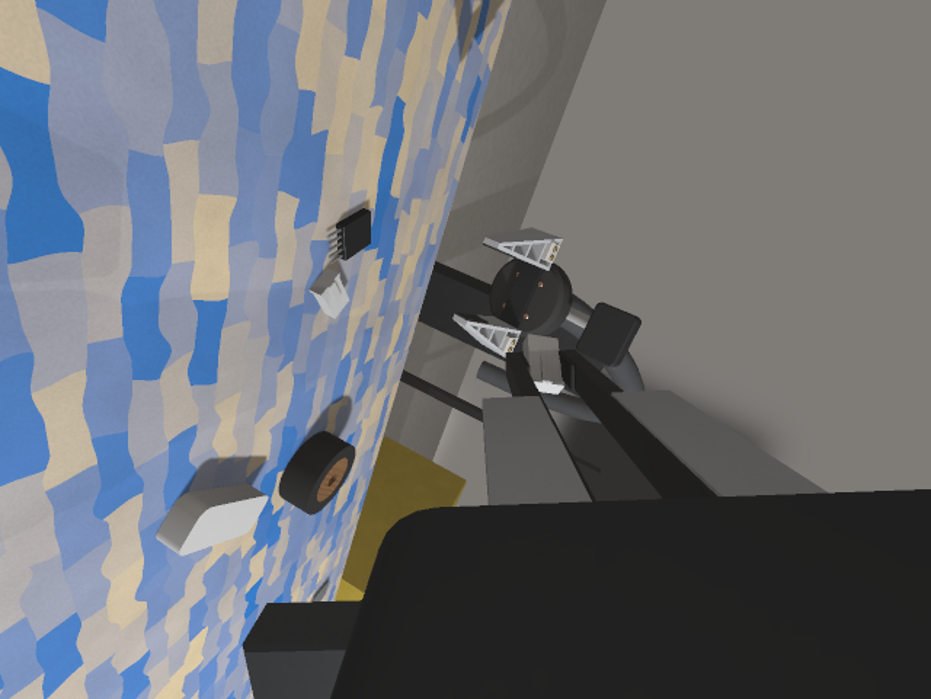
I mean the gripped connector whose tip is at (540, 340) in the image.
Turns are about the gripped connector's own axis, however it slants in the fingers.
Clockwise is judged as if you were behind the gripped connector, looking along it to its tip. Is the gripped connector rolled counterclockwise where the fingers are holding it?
no
